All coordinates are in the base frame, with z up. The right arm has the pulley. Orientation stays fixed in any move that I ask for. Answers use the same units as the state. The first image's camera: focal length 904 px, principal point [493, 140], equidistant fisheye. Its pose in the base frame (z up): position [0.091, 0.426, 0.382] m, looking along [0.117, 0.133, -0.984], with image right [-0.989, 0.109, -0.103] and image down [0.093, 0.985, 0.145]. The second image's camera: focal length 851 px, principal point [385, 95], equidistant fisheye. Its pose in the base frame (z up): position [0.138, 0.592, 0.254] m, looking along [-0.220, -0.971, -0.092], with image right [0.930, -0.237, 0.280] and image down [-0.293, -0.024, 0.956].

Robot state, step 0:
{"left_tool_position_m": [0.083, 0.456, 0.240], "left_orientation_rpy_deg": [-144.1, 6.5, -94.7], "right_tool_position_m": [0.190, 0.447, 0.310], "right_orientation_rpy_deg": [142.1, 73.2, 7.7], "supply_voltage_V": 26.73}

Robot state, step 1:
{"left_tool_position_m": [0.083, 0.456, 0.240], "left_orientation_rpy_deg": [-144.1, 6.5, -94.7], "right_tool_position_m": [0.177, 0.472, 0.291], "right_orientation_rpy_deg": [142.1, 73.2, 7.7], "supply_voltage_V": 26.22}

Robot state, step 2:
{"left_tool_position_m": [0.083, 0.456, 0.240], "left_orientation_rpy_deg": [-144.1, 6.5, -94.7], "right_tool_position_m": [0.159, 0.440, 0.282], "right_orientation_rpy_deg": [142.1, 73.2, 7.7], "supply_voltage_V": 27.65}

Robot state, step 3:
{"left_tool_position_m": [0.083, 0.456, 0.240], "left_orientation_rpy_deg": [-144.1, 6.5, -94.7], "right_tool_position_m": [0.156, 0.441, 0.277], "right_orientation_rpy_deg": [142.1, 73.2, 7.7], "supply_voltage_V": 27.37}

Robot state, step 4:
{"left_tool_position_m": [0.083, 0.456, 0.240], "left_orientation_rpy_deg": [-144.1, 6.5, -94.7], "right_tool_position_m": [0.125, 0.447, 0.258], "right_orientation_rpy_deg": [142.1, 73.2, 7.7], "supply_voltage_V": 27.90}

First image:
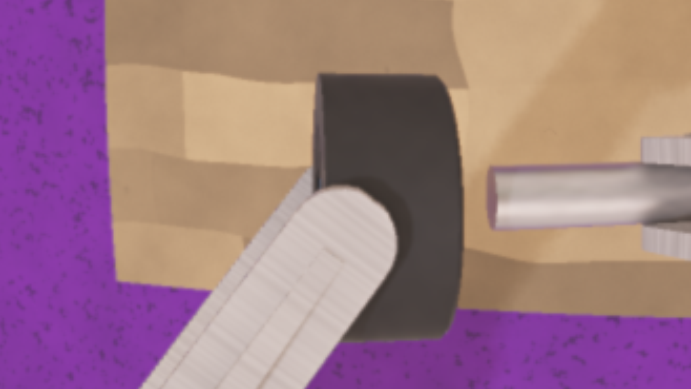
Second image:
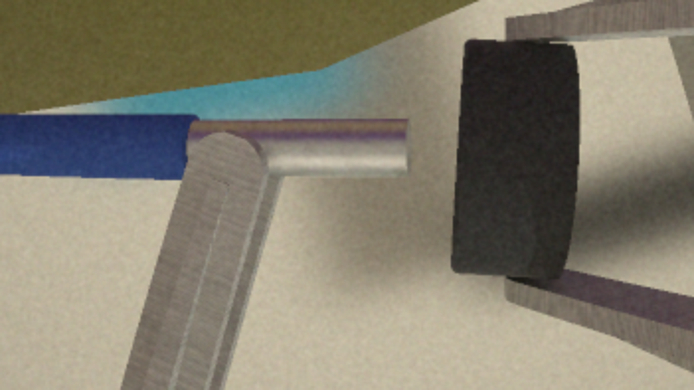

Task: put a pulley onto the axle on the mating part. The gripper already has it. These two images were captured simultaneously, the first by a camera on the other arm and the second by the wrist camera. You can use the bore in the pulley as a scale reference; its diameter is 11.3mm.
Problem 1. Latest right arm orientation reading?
[142.1, 73.2, 7.7]
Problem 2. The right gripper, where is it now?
[0.125, 0.447, 0.258]
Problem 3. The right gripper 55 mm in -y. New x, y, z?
[0.125, 0.392, 0.258]
